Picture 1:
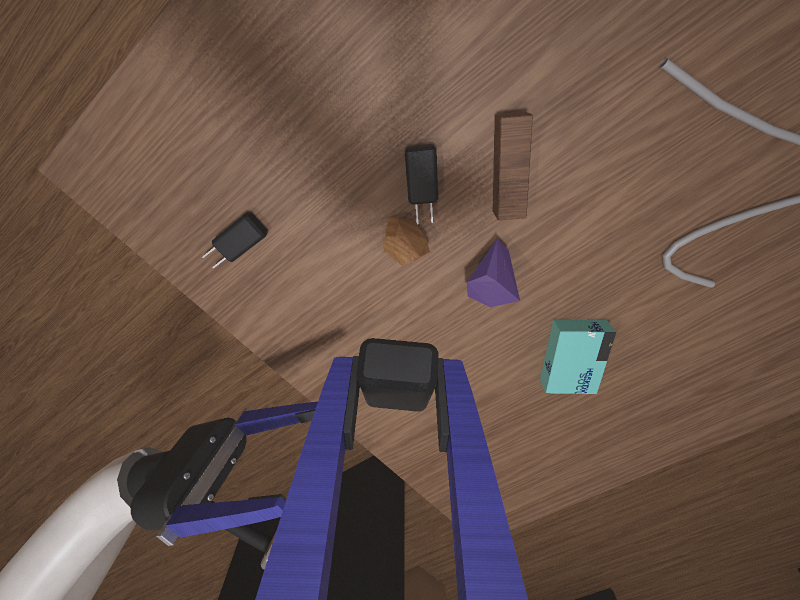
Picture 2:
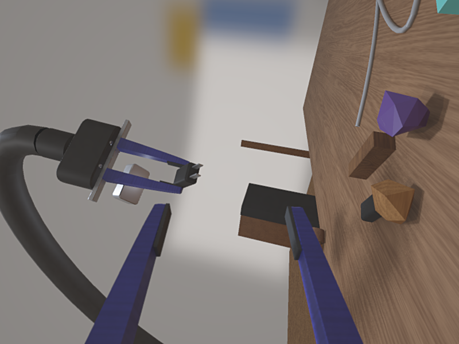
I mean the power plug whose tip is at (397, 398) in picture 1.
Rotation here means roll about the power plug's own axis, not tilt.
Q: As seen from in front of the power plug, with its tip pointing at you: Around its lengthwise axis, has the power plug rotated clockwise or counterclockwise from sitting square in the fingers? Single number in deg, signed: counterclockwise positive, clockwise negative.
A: +4
